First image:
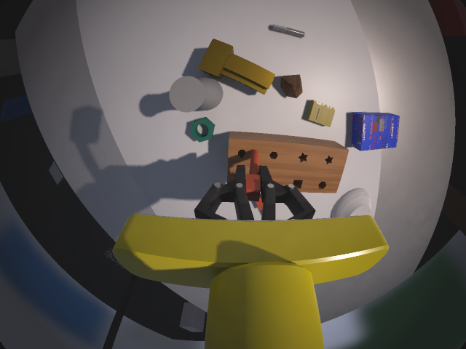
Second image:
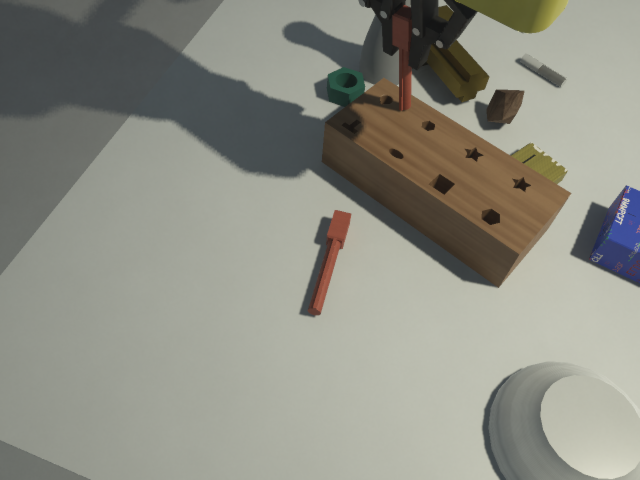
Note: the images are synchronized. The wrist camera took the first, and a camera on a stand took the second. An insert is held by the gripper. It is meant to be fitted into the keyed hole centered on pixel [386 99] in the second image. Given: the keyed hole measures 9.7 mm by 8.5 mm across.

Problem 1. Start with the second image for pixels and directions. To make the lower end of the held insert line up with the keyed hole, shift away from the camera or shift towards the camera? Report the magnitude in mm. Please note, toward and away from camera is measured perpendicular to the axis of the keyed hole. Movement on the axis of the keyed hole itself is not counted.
4.8 mm away
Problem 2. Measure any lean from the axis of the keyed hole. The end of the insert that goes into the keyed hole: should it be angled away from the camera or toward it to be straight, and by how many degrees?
Toward the camera, 4°
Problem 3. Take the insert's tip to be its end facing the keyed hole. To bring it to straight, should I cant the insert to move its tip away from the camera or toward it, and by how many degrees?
Tip toward the camera, 4°
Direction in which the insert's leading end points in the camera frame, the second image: [0.11, 0.54, 0.84]
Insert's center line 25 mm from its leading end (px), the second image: [405, 75]
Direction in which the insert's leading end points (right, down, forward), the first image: [0.13, -0.54, 0.83]
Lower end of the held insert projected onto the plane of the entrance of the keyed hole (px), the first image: [254, 152]
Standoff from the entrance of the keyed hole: 2.0 mm
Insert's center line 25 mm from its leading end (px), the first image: [254, 164]
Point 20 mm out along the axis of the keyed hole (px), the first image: [242, 160]
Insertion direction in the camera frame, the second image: [-0.05, 0.56, 0.83]
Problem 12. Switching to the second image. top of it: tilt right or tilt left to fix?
right
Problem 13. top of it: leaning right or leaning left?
left
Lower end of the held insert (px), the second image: [404, 105]
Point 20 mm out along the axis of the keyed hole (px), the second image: [391, 75]
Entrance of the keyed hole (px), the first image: [241, 153]
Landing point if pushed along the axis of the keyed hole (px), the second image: [404, 107]
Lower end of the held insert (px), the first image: [254, 153]
